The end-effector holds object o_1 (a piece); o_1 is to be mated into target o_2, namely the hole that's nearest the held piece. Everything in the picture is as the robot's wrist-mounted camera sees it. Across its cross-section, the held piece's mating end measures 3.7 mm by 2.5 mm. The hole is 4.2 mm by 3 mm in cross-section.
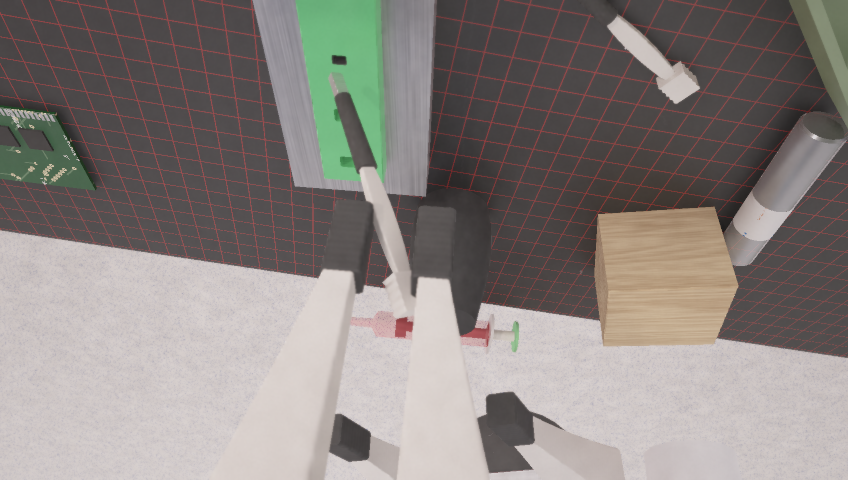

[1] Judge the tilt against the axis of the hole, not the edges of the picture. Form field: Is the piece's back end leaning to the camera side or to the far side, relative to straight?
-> The back end leans 8° to the far side.
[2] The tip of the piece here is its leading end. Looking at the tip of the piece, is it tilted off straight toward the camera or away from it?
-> Toward
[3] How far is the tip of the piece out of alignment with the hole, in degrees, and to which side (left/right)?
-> 28 degrees, left
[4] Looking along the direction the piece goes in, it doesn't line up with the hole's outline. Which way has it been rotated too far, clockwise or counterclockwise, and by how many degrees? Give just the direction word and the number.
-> clockwise 29
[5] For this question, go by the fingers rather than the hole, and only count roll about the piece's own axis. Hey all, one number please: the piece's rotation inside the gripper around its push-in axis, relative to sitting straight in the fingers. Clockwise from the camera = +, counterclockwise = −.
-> 32°
